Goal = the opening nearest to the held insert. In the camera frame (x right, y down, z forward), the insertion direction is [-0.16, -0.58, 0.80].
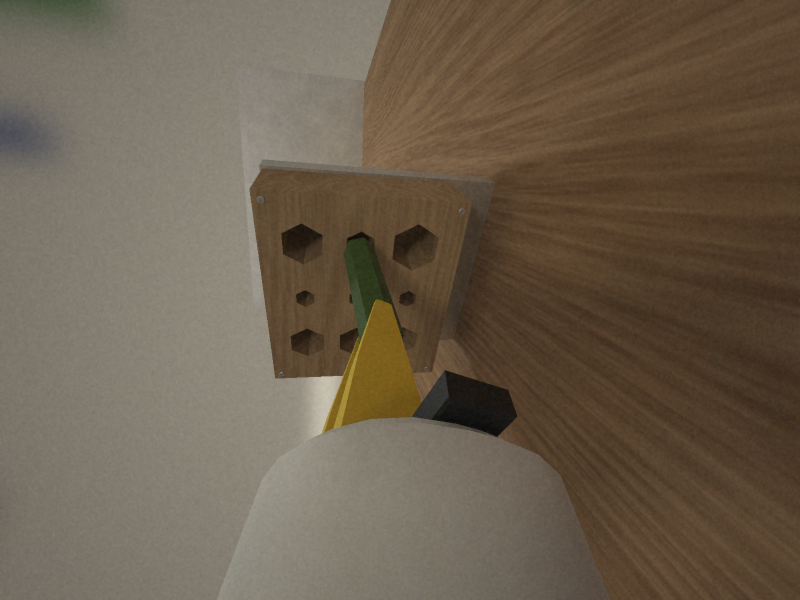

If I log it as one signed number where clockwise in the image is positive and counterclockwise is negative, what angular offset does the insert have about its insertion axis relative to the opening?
16.8°
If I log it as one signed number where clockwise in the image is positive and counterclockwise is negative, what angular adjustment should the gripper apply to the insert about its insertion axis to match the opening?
-16.8°
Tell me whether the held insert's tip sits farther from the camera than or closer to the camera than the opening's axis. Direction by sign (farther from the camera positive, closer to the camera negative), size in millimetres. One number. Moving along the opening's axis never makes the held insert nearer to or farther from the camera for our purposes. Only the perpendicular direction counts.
-0.4
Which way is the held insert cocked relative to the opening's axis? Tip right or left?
left
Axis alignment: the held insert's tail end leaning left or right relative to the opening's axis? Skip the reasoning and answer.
right
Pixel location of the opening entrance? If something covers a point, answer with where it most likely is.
(360, 246)
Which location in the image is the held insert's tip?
(358, 250)
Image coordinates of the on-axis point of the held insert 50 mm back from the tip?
(370, 295)
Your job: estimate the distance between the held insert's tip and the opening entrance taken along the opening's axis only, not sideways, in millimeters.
5.3 mm
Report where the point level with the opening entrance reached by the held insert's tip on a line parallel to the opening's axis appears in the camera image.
(358, 246)
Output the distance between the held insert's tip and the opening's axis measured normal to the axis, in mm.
1.7 mm
